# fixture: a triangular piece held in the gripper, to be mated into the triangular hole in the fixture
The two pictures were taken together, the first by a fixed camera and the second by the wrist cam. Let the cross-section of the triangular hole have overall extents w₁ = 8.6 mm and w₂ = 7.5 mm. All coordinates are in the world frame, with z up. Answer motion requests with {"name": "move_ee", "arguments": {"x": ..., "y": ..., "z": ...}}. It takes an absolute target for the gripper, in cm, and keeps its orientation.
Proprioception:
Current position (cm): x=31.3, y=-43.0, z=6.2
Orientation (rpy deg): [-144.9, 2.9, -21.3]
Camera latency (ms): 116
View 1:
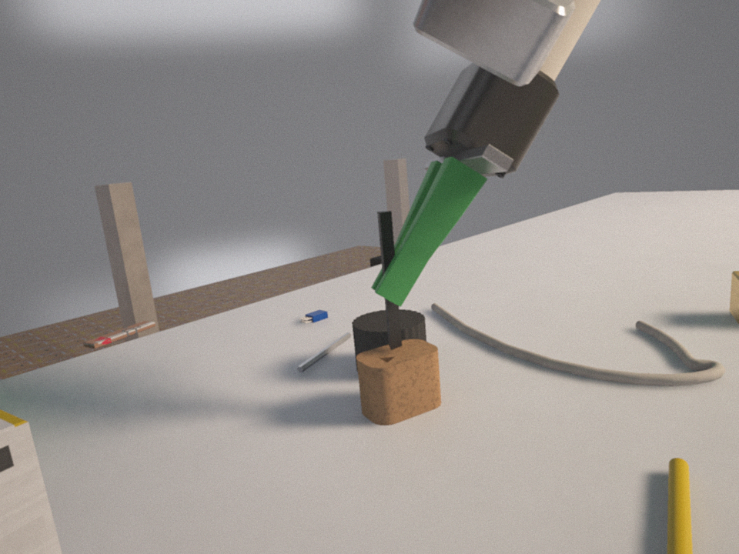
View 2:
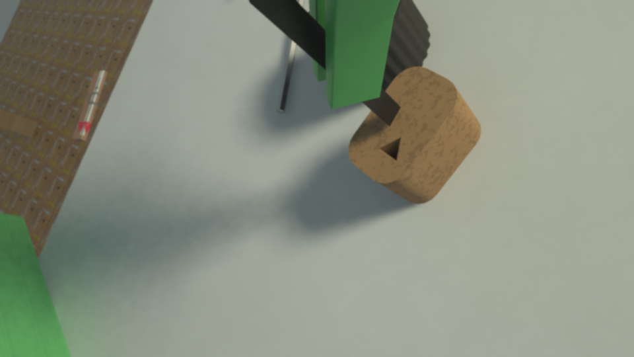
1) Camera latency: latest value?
116 ms
